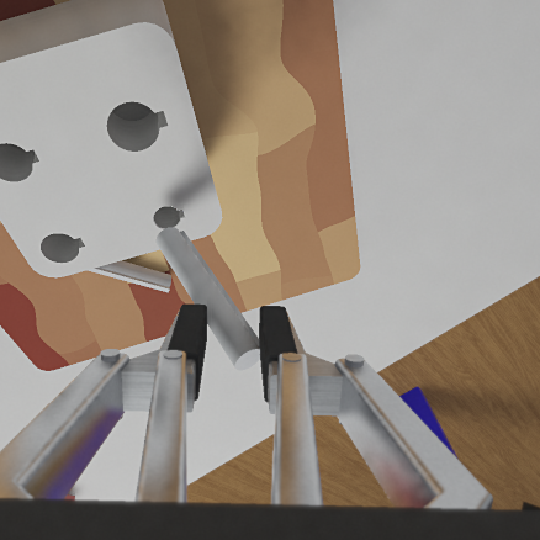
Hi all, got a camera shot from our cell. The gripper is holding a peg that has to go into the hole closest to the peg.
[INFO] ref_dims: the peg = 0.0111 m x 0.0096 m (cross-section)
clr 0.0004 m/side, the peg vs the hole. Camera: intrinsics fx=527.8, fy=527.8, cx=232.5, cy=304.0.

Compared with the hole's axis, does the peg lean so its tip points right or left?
left
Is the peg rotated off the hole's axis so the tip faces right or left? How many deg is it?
left, 18.2 degrees
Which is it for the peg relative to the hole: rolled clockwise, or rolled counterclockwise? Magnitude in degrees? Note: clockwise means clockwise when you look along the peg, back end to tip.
clockwise, 13.4 degrees
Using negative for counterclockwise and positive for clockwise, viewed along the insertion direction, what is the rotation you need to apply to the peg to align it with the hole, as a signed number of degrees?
-13.4°
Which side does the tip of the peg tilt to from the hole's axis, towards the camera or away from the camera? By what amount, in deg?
towards, 7.0 degrees
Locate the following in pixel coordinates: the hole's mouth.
(167, 218)
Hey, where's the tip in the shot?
(168, 237)
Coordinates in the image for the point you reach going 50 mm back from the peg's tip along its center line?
(231, 333)
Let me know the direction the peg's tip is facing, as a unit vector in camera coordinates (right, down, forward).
[-0.47, -0.68, 0.56]
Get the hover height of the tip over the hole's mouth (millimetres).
14 mm
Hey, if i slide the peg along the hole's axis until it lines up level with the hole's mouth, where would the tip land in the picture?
(165, 216)
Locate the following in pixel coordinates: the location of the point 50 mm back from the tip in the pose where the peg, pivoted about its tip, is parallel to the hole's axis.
(181, 335)
